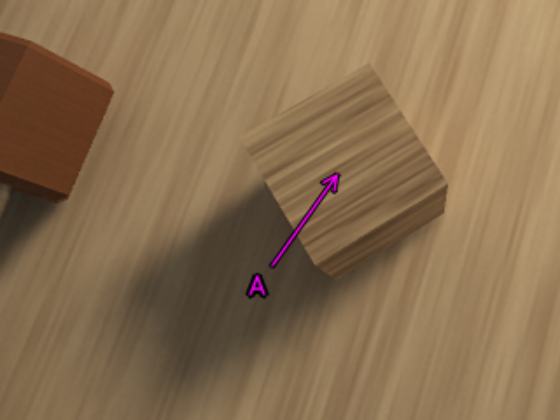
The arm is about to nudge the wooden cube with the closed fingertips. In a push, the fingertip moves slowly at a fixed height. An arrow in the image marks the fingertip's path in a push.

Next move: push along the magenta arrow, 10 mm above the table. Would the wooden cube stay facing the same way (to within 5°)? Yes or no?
No
